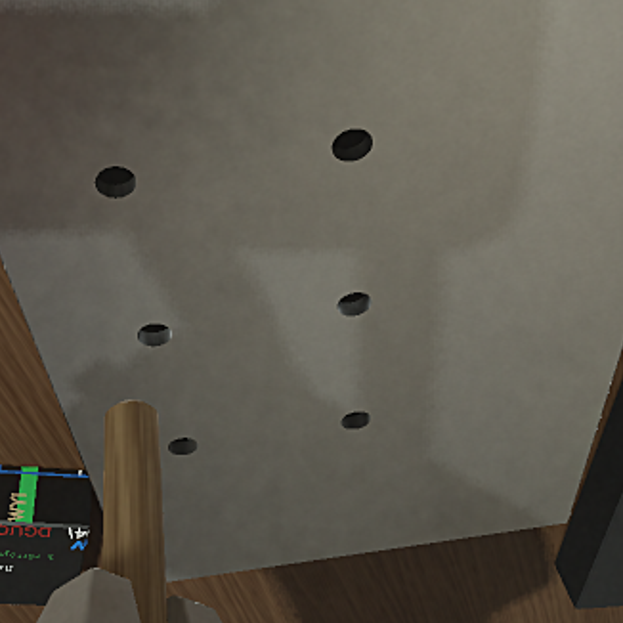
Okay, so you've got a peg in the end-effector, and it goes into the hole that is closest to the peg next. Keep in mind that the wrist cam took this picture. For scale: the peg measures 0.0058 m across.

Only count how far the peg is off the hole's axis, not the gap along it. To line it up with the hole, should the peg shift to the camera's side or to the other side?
the other side

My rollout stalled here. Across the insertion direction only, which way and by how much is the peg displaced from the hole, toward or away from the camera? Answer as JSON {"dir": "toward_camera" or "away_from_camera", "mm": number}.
{"dir": "toward_camera", "mm": 4.2}

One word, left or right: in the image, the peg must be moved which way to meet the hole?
left

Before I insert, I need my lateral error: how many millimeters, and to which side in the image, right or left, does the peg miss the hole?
1.2 mm, right
